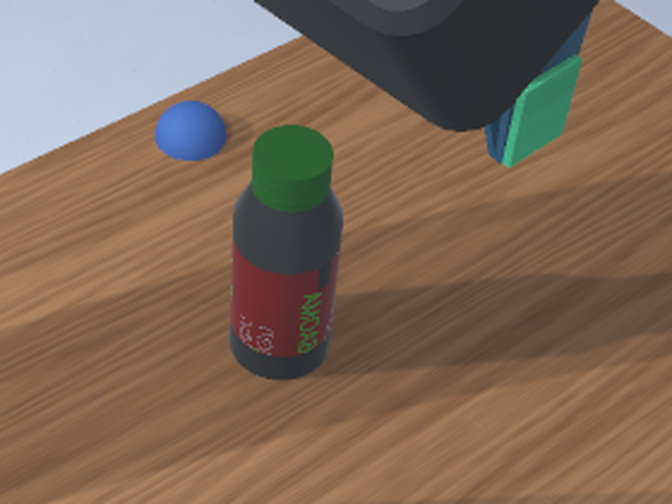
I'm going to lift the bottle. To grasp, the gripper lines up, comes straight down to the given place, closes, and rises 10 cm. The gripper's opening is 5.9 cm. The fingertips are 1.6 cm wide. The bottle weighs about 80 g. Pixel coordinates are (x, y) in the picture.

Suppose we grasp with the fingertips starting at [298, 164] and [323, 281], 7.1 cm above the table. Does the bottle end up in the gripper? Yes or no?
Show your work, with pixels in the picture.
Way in: clear.
The fingers overlap it by 3.2 cm from their tips.
Width at the pads: 3.9 cm
Once gripped, the pads press on it head-on.
Weight: about 80 g
Center of mass: [284, 262], 0.8 cm horizontally from the middle of where it's gripped
The pads can hold that.
Answer: Yes
